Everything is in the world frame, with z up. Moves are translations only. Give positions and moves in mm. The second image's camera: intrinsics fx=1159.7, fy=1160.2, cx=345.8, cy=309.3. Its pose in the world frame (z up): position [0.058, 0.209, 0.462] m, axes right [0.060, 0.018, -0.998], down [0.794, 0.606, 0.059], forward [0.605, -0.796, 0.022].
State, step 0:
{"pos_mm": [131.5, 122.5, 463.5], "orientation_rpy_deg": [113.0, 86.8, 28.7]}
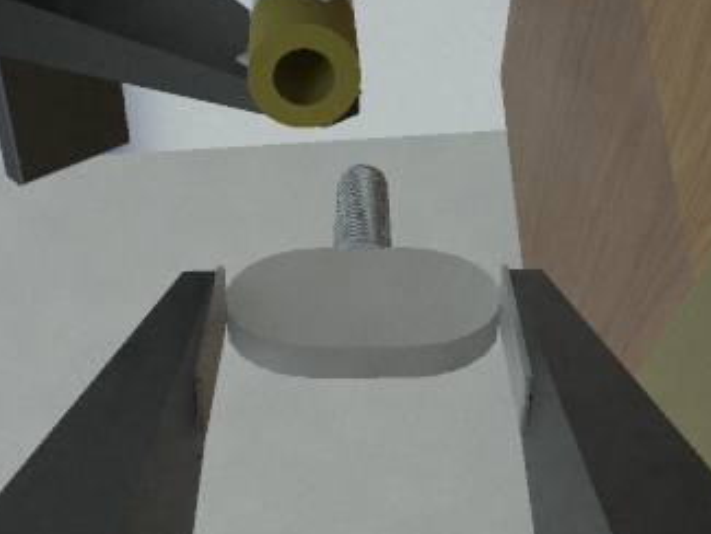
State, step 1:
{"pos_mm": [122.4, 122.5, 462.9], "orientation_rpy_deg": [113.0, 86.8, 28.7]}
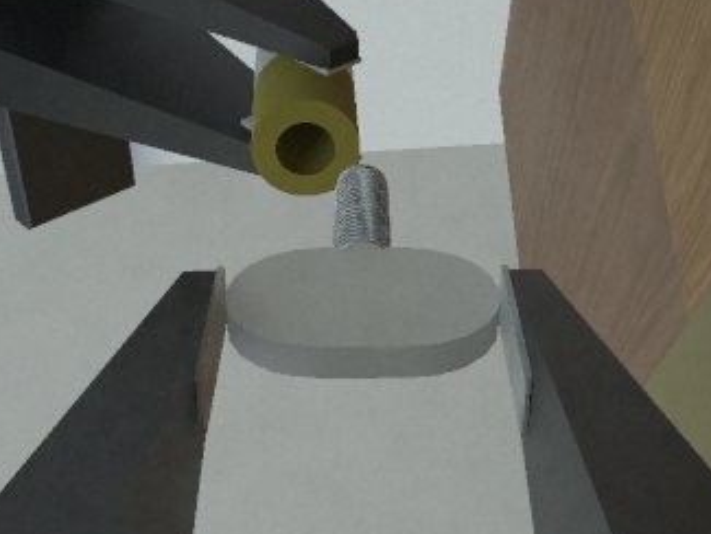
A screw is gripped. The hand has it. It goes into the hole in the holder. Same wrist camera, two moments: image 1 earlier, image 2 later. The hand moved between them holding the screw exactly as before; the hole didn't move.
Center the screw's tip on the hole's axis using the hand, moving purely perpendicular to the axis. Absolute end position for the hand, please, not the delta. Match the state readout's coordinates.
[121.4, 122.6, 469.1]

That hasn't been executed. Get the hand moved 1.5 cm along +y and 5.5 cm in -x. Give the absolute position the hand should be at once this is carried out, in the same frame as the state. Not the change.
[67.4, 137.5, 462.9]

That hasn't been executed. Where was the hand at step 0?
[131.5, 122.5, 463.5]
